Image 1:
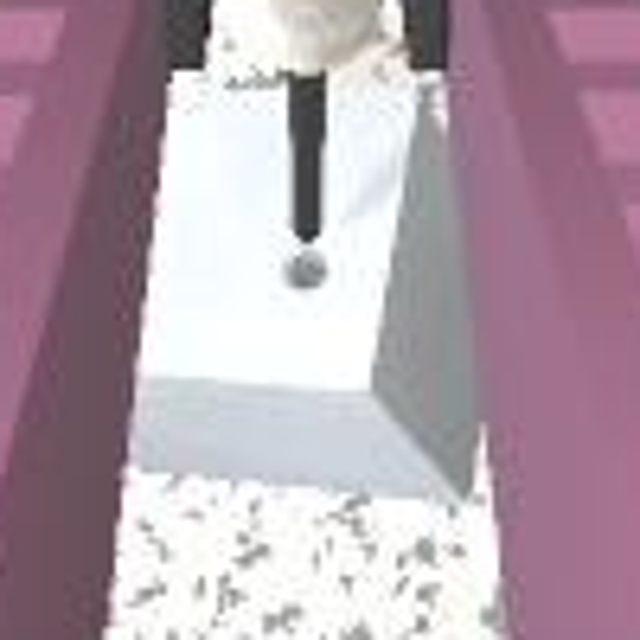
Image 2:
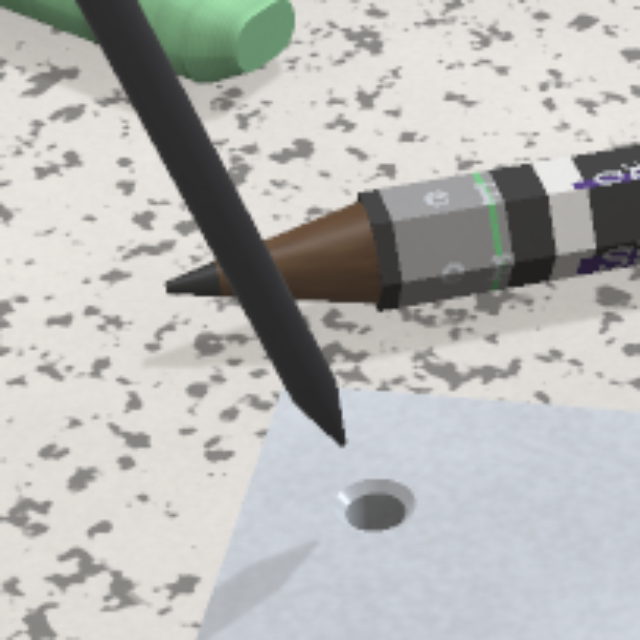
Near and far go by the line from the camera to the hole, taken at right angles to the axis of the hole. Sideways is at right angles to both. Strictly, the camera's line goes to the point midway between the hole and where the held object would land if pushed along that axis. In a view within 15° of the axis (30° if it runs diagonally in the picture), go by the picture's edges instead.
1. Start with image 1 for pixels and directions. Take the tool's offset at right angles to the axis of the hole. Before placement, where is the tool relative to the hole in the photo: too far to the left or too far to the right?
It's too far to the right.

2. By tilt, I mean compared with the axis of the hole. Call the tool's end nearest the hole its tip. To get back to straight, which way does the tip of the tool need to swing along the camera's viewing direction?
Toward the camera

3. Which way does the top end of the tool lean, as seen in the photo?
Right

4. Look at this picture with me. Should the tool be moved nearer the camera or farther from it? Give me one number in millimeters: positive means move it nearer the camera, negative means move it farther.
-1.1 mm
